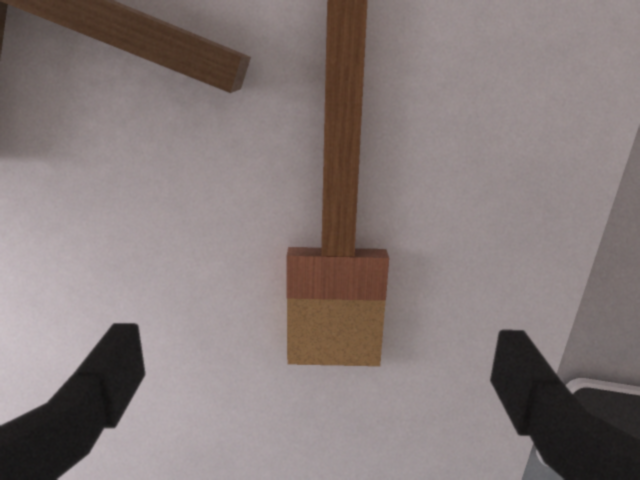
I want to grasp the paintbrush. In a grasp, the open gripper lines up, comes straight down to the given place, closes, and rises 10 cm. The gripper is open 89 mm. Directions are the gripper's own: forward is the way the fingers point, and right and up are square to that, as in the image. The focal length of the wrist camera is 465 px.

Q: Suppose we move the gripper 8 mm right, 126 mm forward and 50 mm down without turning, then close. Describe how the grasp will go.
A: The fingers miss it, and close on air.
